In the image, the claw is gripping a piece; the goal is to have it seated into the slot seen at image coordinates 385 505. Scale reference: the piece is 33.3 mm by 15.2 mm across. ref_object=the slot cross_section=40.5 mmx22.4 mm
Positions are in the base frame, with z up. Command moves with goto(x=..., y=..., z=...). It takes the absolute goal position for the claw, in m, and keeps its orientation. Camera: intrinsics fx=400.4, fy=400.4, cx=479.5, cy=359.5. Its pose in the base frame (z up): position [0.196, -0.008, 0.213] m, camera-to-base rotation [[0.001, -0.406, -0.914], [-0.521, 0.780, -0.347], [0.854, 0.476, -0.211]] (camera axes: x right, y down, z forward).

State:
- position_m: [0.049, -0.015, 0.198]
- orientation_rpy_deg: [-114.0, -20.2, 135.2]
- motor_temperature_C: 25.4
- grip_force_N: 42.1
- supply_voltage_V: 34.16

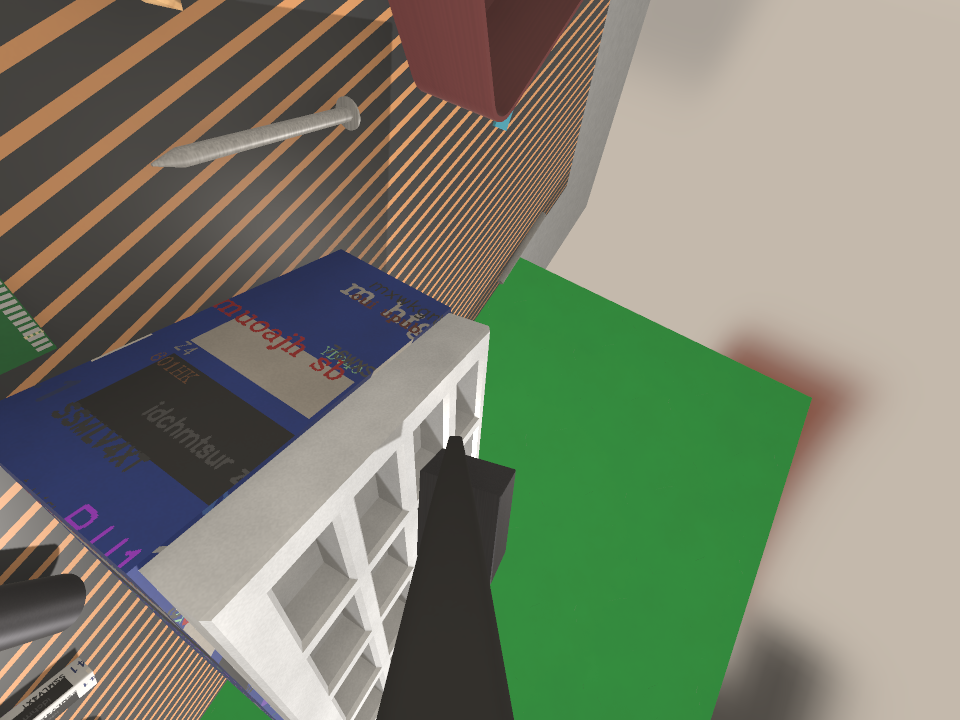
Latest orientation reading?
[-114.0, -20.2, 135.2]
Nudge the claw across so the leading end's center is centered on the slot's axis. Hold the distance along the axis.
goto(x=0.038, y=-0.007, z=0.201)
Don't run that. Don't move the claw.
goto(x=0.049, y=-0.015, z=0.198)
